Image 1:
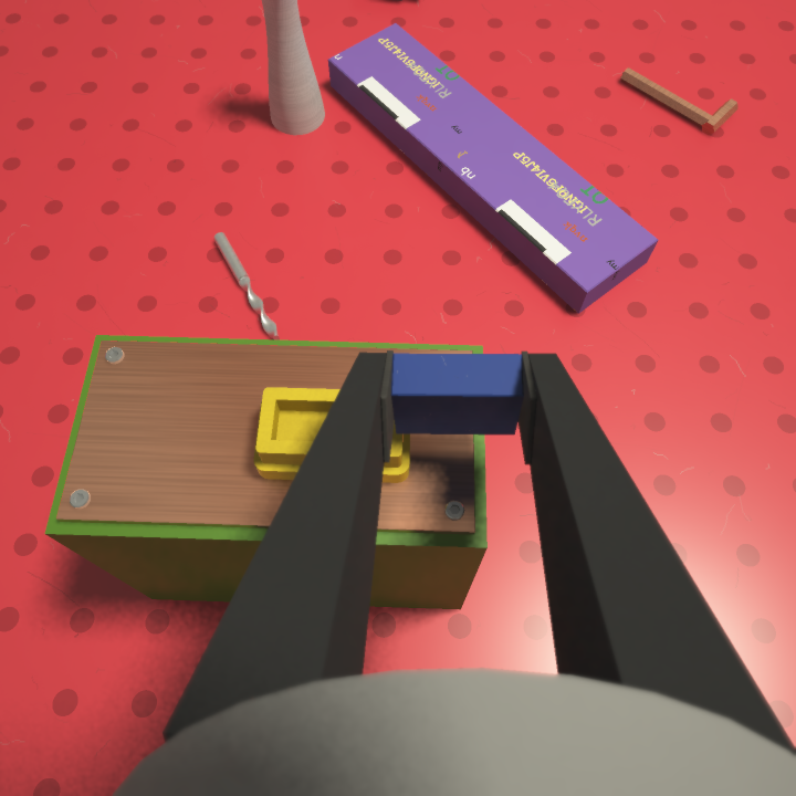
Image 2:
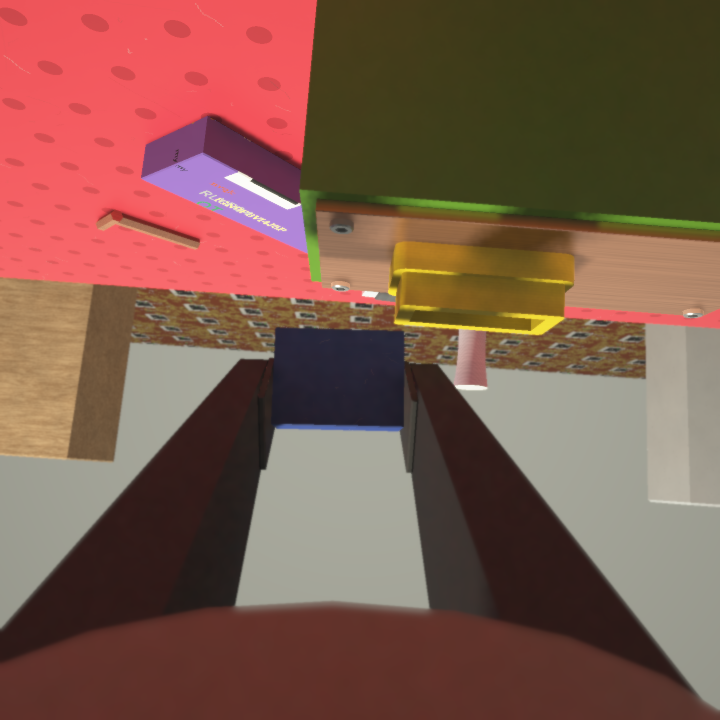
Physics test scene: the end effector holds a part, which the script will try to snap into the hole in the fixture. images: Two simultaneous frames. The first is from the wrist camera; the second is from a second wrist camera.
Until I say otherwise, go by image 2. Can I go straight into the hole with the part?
No. Swing the part's rear end 3° to the left, pivoting on its leading end. Shift the part 31.9 mm to the right and 2.9 mm away from the viewer. Then slide it straight in.
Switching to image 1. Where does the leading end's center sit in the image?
[455, 415]
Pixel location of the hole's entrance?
[331, 421]
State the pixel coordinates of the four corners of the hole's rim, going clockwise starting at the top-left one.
[275, 399], [390, 402], [388, 443], [270, 440]
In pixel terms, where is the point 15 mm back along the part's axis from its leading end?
[456, 388]
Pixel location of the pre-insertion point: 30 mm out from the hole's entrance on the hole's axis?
[319, 366]
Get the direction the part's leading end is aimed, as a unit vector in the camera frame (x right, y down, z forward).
[0.05, 0.45, 0.89]
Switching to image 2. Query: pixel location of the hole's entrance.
[475, 320]
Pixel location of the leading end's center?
[340, 333]
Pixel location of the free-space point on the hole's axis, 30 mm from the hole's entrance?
[470, 446]
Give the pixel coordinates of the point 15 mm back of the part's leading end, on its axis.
[338, 396]
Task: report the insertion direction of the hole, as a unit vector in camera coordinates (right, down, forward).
[0.07, -0.98, 0.19]
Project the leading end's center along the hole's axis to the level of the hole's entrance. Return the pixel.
[341, 310]
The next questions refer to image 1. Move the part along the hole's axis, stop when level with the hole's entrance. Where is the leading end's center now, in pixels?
[453, 424]
